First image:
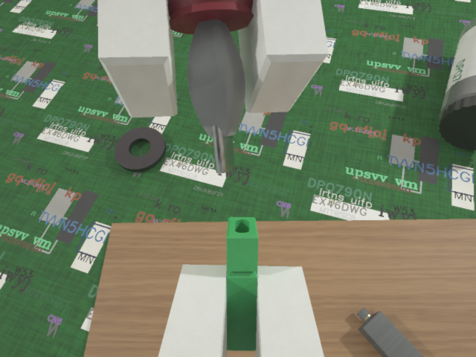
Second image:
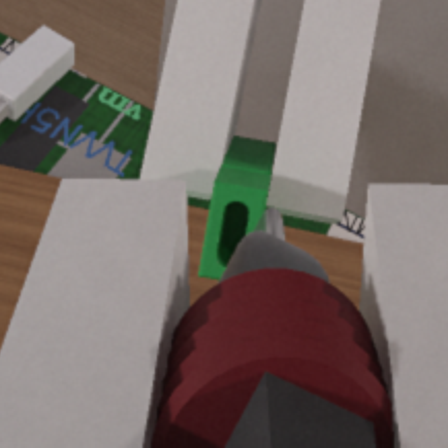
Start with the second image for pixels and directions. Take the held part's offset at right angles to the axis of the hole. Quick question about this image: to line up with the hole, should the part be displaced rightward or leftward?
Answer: It should be displaced leftward.
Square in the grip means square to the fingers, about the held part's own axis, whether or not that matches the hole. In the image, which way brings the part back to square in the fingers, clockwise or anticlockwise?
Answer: anticlockwise
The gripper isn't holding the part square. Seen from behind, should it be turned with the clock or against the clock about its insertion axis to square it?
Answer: It should be turned against the clock.
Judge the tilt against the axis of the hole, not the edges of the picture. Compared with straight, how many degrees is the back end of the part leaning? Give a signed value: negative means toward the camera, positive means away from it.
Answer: +2°
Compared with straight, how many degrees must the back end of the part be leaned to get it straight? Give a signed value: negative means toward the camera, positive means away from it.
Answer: -2°
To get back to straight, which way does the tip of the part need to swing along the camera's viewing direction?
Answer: Away from the camera
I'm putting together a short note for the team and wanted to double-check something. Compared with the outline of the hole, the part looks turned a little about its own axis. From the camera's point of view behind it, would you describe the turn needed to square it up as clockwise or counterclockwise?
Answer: Counterclockwise
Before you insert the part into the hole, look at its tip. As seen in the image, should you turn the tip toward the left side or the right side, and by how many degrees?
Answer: The right side, 5 degrees
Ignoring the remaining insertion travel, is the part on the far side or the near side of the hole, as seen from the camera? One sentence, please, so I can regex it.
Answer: It is on the near side.
